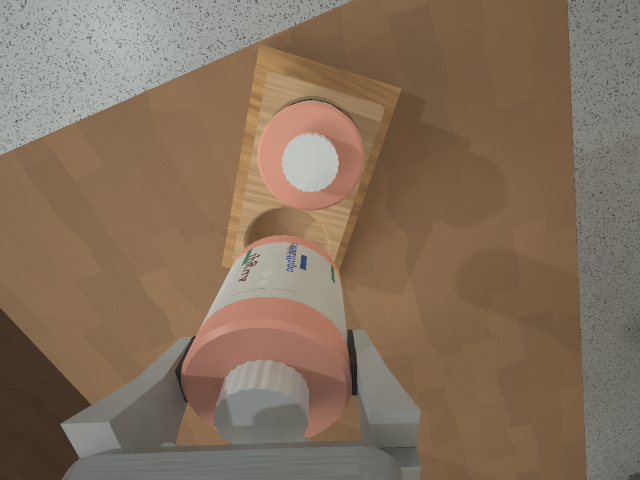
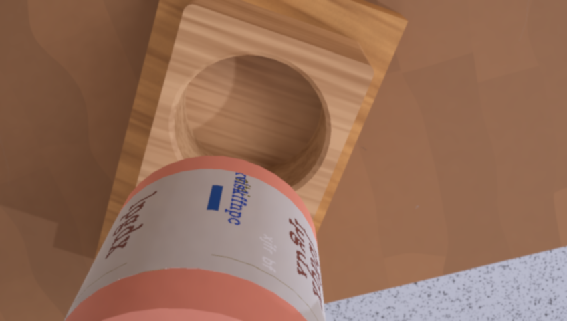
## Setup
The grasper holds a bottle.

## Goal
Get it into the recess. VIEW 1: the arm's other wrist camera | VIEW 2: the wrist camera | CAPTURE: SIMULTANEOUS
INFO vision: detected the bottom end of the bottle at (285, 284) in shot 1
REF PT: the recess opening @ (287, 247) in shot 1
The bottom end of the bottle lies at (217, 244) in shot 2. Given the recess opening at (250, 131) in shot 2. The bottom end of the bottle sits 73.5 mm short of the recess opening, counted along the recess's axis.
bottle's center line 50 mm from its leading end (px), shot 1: (274, 344)
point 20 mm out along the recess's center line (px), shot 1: (284, 258)
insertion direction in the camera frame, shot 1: [0.00, -0.41, 0.91]
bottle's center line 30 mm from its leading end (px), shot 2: (206, 302)
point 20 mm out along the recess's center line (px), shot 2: (247, 149)
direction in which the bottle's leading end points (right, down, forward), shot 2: [0.00, -0.41, 0.91]
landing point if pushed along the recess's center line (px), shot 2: (233, 154)
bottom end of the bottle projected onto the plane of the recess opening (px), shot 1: (294, 234)
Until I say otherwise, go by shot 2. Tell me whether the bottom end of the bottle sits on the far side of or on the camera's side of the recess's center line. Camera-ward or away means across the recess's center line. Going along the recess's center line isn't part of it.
far side
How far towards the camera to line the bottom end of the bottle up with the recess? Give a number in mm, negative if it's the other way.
12
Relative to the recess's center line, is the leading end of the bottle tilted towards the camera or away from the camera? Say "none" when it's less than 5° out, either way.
none
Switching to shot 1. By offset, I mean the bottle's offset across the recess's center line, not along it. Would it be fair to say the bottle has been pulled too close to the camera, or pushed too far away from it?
pulled
